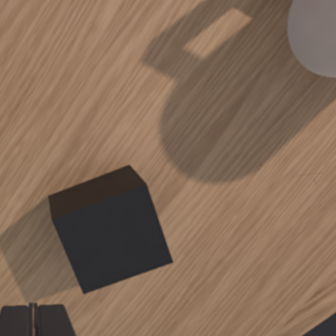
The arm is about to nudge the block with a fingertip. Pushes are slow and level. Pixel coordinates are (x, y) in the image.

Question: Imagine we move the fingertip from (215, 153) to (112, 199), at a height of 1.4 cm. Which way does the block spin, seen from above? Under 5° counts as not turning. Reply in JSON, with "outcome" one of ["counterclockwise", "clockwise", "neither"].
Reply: {"outcome": "counterclockwise"}
